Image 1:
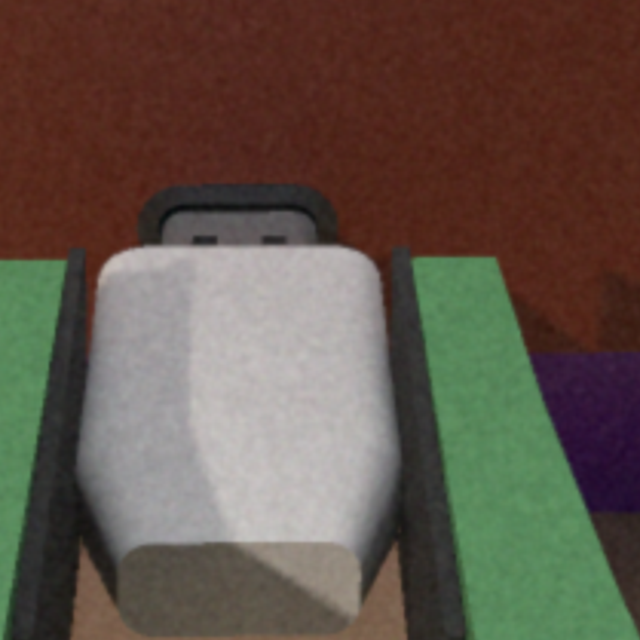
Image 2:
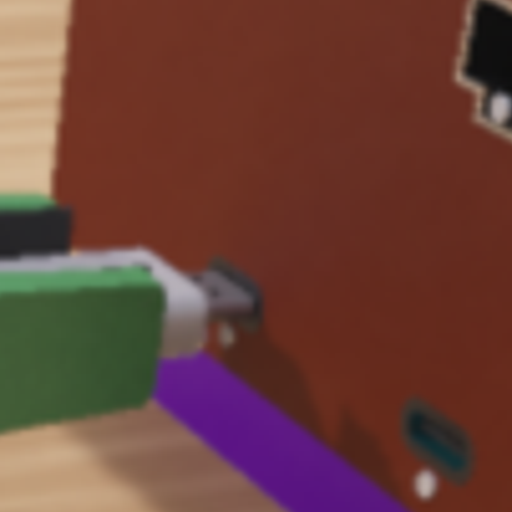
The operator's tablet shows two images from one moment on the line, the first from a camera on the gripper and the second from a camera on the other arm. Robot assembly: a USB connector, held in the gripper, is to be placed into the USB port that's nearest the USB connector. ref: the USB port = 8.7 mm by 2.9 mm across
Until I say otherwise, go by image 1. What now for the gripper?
It's lined up and straight, so guide it straight in.

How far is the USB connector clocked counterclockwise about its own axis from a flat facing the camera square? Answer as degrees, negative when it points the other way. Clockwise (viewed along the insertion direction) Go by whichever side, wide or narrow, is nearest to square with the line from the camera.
0

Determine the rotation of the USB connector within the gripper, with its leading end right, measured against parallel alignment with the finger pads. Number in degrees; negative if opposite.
0
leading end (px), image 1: [239, 230]
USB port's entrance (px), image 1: [237, 227]
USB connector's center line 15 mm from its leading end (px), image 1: [239, 388]
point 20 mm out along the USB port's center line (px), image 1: [237, 447]
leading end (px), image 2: [233, 295]
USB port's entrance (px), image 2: [234, 293]
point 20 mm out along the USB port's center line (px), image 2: [52, 311]
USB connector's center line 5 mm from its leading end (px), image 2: [189, 299]
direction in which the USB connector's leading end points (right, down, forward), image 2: [0.89, -0.14, 0.44]
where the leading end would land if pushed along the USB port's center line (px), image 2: [234, 295]
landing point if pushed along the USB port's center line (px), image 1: [239, 229]
